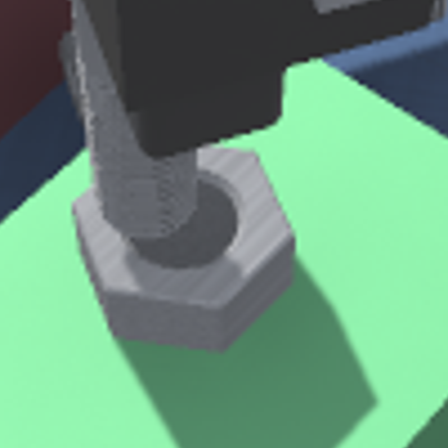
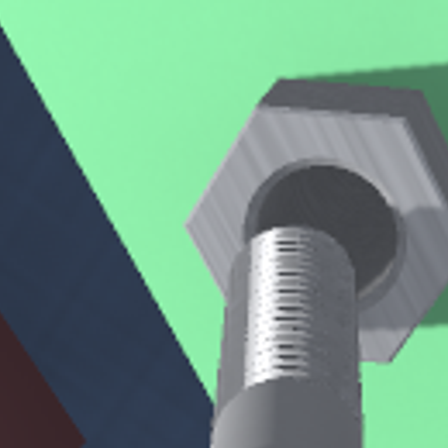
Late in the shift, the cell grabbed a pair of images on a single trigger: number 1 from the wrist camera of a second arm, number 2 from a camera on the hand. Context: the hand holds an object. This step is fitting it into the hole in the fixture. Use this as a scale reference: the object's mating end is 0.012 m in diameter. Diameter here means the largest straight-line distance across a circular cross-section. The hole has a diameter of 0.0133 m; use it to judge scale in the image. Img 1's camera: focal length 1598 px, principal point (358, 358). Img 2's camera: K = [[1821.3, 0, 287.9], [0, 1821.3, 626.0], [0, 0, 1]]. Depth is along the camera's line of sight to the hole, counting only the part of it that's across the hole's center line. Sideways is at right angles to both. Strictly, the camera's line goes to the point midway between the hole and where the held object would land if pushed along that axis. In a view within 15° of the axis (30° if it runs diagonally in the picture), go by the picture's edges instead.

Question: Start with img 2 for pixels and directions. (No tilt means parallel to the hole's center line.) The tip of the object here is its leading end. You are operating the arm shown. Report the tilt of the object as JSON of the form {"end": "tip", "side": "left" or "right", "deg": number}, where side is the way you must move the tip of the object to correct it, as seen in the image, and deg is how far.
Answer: {"end": "tip", "side": "right", "deg": 10.3}
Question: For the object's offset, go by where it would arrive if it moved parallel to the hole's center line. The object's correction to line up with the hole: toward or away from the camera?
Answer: Toward
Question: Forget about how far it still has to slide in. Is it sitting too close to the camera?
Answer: No
